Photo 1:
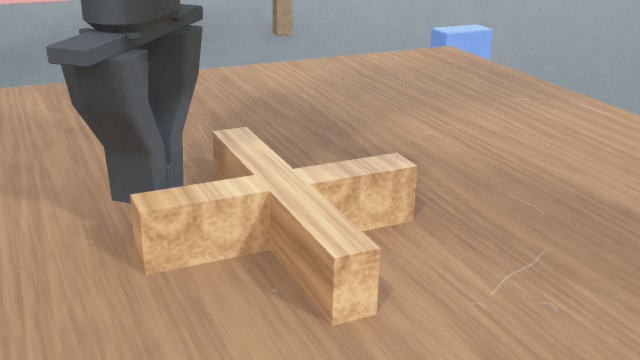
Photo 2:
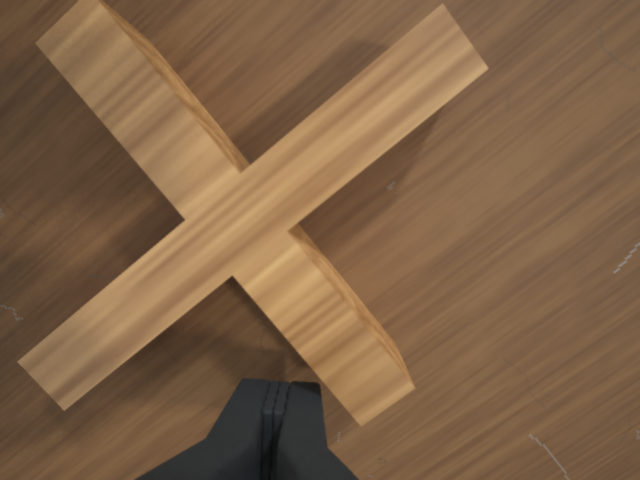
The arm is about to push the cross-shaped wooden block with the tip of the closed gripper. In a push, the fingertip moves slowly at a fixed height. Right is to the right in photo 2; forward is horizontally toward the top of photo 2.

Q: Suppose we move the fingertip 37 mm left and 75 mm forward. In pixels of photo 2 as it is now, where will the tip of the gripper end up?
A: (127, 138)

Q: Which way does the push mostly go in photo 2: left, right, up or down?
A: up

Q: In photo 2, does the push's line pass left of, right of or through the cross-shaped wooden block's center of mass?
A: Left of it

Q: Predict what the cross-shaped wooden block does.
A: It slides, and turns clockwise by about 40° (seen from above).
